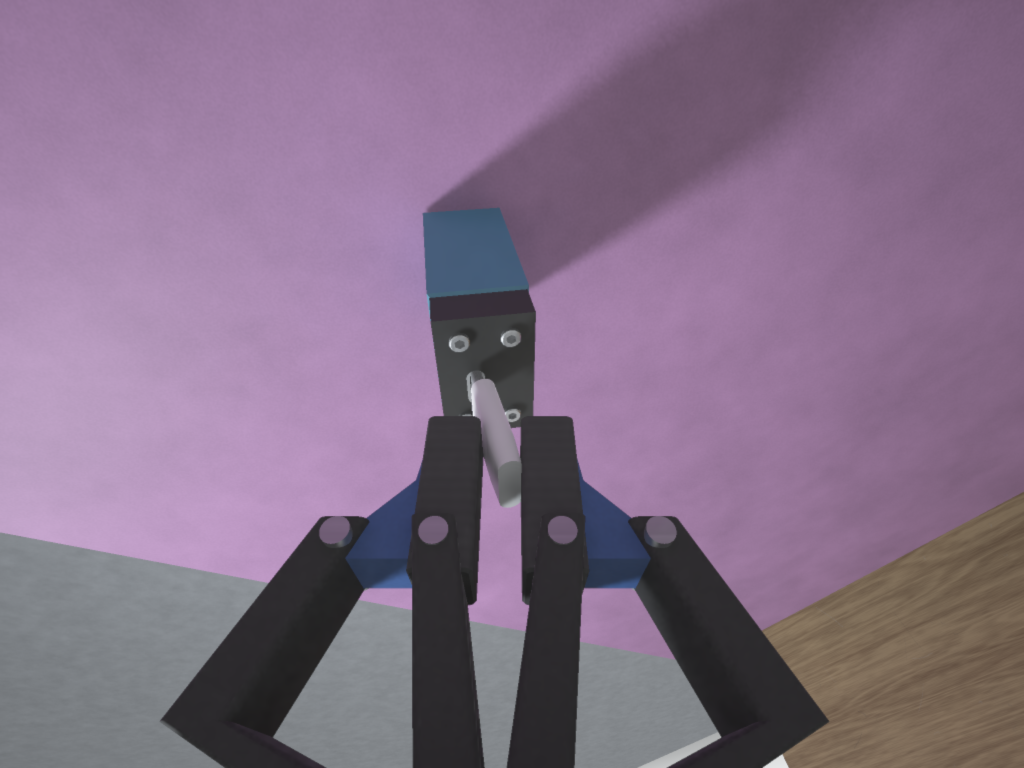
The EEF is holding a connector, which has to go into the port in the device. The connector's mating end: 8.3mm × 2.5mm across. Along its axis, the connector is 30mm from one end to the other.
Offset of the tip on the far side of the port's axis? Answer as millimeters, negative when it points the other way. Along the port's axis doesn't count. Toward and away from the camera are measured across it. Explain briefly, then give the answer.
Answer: Tip at (476, 383), port at (476, 387)
Gap along the axis ≈ 1.2 mm
Pushed straight in, it lands at (476, 380)
Its miss has a component of 6.9 px nearer to the camera
Scale that way ≈ 3.3 px/mm
Offset = 6.9 / 3.3 = 2.1 mm
Final answer: -2.1

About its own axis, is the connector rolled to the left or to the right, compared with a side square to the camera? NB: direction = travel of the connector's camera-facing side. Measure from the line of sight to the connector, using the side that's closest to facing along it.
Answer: Right

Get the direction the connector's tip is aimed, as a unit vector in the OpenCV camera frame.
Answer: [-0.26, -0.62, 0.74]

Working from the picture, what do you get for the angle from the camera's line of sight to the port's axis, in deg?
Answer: 41

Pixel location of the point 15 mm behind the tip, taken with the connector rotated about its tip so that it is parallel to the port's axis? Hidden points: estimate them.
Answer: (484, 430)

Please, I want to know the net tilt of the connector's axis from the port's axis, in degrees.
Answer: 6
